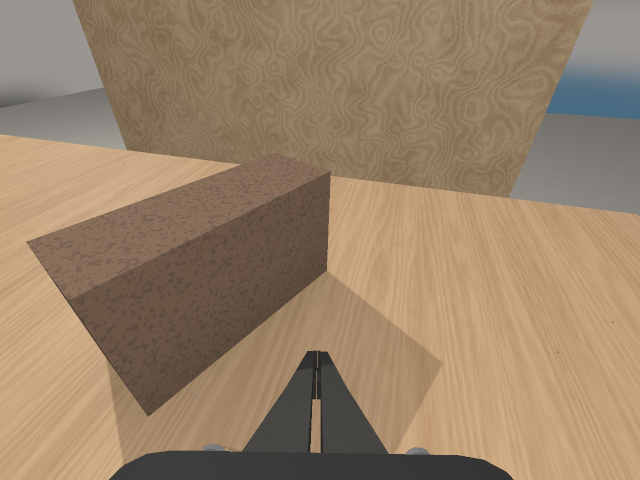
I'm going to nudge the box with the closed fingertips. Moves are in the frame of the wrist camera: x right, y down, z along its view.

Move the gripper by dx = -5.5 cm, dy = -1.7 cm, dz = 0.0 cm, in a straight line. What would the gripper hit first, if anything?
The box
